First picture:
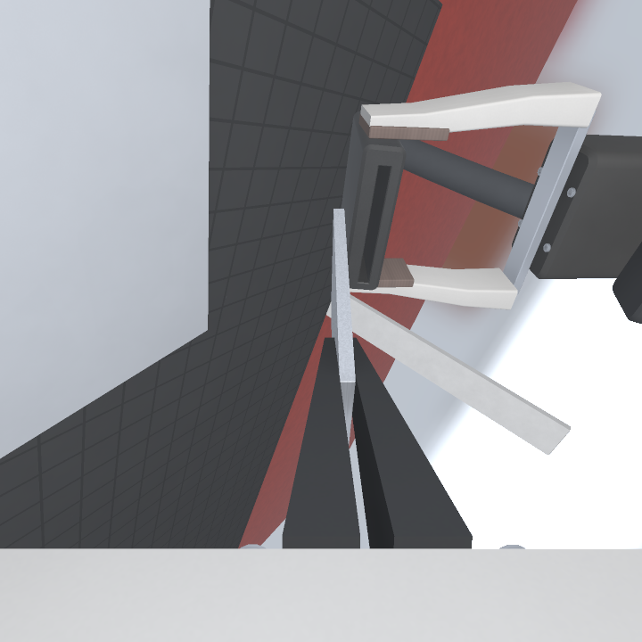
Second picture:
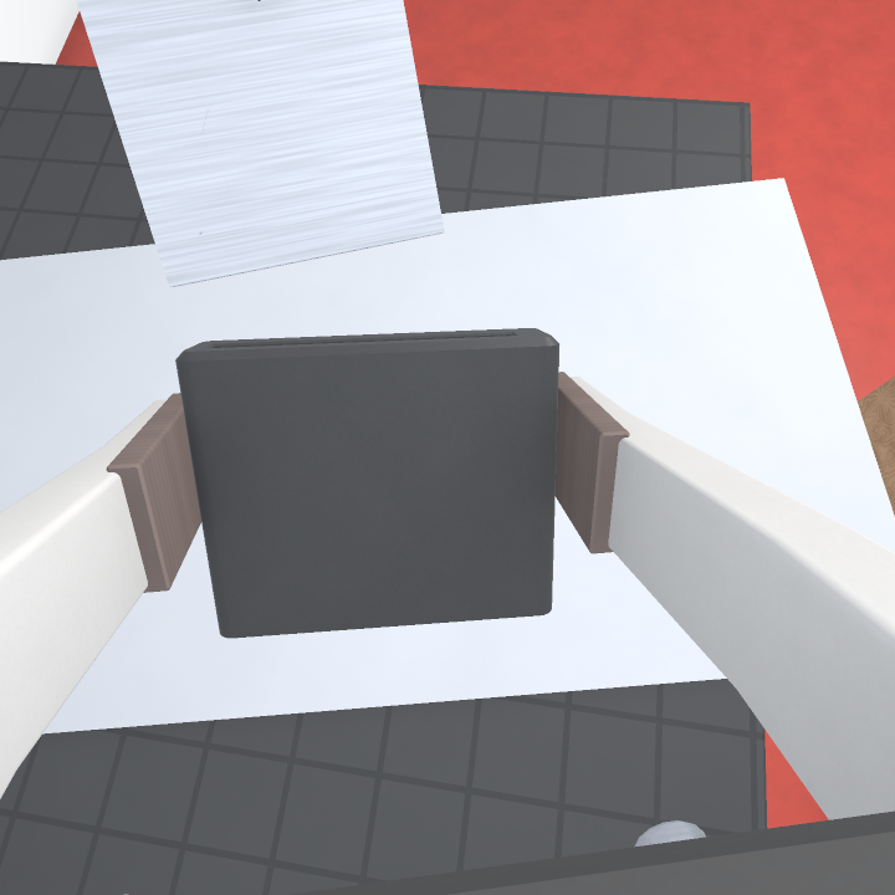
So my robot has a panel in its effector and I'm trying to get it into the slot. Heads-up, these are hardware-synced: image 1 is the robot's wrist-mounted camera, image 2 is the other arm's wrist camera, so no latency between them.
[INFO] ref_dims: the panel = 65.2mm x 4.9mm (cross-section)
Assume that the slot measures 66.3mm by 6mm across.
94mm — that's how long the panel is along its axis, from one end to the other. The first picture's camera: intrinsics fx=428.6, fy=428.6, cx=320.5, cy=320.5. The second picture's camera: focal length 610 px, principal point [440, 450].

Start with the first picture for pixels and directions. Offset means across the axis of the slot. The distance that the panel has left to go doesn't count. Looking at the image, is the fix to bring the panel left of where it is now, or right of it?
The fix is to bring it right.

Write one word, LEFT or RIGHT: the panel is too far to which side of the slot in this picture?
LEFT

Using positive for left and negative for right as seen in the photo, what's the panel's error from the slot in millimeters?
+21.0 mm

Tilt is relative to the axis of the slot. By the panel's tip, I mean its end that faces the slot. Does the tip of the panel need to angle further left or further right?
Further left

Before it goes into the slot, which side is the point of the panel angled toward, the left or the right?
It's angled toward the right.

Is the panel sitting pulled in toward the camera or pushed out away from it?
Pushed out away from the camera, 6.8 mm.

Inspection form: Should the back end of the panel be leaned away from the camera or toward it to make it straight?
The back end should be leaned 9° toward the camera.

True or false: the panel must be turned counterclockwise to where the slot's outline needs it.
False

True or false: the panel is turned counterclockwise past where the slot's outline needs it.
True
